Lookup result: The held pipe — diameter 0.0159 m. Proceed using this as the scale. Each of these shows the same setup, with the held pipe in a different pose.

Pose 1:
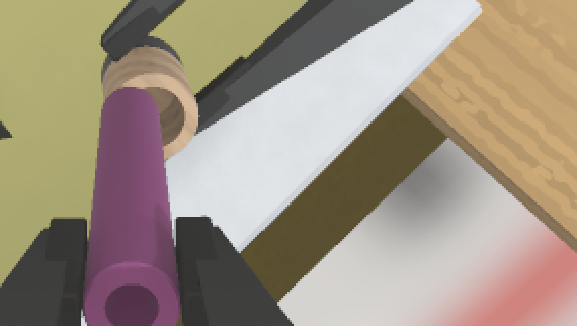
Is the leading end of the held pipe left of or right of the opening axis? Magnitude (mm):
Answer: left, 6 mm
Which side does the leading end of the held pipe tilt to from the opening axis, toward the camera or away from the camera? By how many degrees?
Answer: away, 5°
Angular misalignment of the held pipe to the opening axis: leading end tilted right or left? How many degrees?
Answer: right, 2°
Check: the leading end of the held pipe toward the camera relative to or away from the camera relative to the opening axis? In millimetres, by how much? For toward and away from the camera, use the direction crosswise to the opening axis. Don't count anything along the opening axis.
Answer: toward, 4 mm
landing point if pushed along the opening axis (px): (129, 110)
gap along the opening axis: 4 mm

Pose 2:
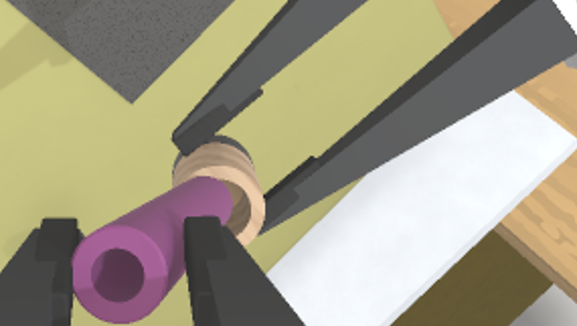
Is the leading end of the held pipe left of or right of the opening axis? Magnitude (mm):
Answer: left, 4 mm
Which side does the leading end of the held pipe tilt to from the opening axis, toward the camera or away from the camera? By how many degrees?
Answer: away, 13°
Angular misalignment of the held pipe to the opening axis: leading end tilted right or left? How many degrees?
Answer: right, 7°
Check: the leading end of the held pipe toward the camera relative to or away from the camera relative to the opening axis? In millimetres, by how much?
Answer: toward, 3 mm
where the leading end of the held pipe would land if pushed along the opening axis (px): (203, 201)
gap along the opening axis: 2 mm

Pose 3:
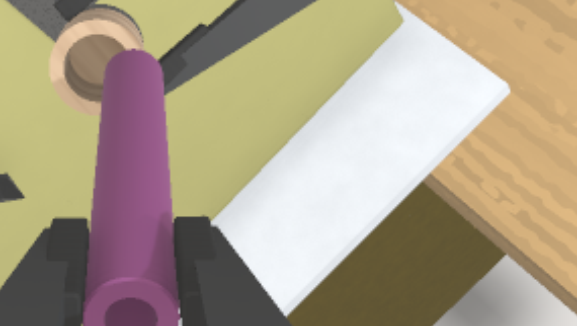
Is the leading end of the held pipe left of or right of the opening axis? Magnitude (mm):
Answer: right, 10 mm
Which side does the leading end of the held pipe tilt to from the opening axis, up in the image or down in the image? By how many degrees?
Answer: up, 10°
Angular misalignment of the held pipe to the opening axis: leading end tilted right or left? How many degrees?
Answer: right, 1°
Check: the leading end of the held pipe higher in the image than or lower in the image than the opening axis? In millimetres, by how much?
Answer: lower, 2 mm
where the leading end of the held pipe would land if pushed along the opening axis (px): (133, 76)
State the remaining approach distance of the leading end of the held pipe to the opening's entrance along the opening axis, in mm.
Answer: Can't tell exactly when looking along the axis: probably 0 to 19 mm. A look from the side would settle it.

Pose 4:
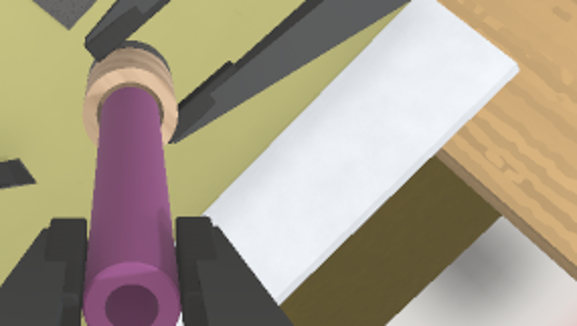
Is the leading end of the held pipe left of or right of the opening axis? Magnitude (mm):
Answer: 0 mm
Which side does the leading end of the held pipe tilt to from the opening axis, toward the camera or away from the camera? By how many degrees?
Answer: 0°
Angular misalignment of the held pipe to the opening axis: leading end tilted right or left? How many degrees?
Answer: 0°
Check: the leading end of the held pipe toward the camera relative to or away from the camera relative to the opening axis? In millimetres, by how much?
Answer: 0 mm
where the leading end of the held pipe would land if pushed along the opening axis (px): (130, 114)
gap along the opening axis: 0 mm
